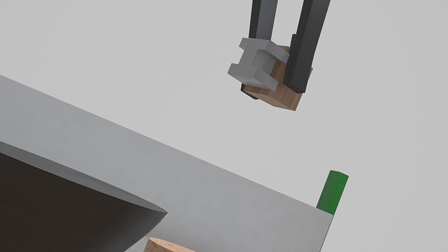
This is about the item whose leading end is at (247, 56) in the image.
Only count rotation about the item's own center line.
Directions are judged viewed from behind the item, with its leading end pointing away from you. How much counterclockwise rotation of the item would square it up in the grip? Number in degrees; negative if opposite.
-16
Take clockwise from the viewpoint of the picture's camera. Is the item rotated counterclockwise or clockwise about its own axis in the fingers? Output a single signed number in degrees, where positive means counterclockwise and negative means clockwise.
-16
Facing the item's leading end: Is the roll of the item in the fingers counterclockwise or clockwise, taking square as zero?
clockwise
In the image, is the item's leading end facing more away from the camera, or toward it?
toward
